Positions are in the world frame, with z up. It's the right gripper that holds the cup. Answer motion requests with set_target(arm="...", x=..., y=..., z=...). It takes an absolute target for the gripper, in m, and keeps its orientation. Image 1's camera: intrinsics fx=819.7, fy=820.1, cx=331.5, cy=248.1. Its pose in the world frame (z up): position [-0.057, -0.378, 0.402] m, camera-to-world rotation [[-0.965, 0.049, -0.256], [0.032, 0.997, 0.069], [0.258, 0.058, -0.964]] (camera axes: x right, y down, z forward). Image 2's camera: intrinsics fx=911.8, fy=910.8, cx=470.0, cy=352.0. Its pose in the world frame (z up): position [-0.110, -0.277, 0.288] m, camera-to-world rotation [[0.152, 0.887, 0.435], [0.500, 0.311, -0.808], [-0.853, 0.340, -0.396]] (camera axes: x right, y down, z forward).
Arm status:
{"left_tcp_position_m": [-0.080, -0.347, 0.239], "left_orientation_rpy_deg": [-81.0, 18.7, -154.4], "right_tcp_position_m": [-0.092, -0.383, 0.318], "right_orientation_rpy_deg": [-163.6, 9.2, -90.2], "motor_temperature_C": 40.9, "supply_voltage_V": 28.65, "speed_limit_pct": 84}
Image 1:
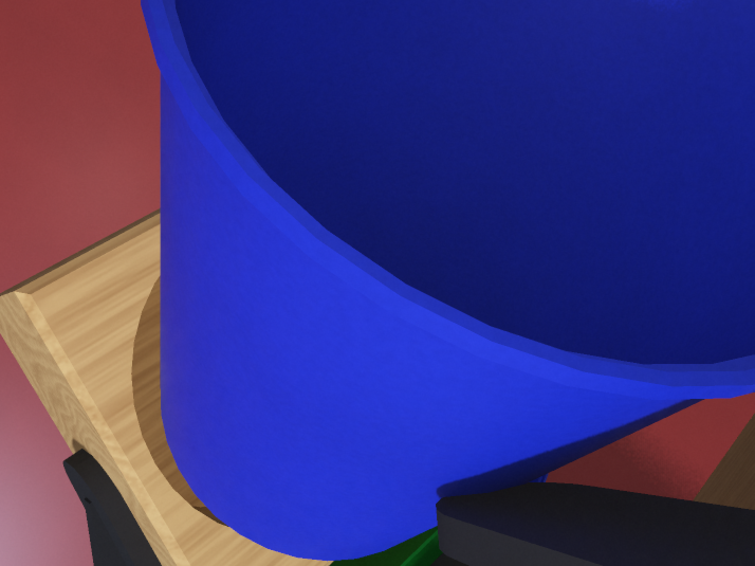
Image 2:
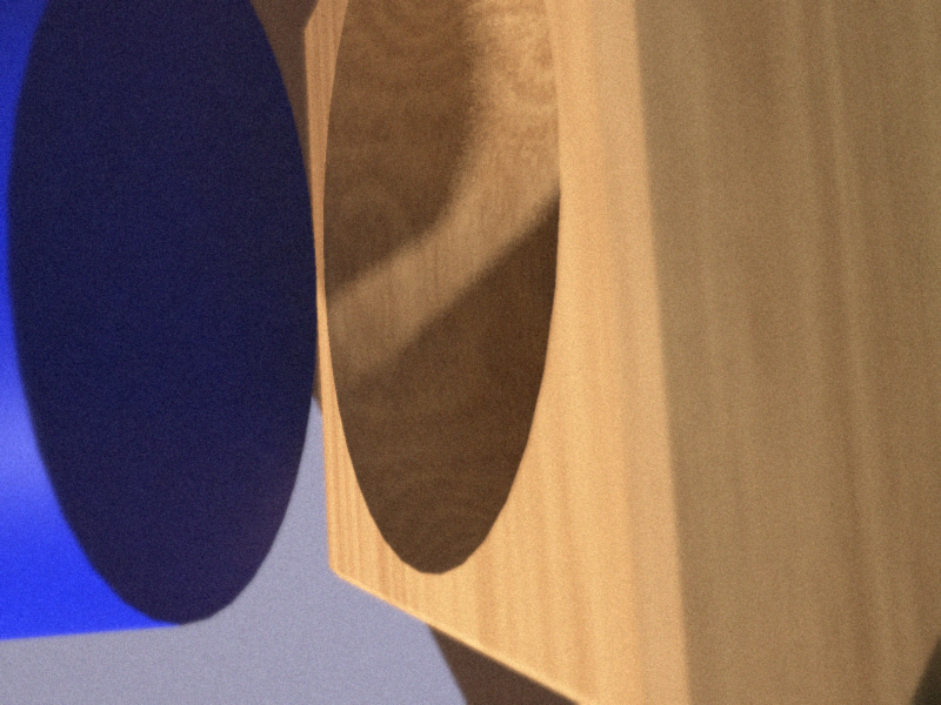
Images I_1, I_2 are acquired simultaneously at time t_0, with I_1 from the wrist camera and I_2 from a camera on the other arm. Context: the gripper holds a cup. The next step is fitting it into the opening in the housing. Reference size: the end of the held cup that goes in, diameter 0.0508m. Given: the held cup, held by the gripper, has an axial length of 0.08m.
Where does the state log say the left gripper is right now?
[-0.080, -0.347, 0.239]
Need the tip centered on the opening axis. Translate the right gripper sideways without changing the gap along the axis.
set_target(arm="right", x=-0.095, y=-0.387, z=0.316)
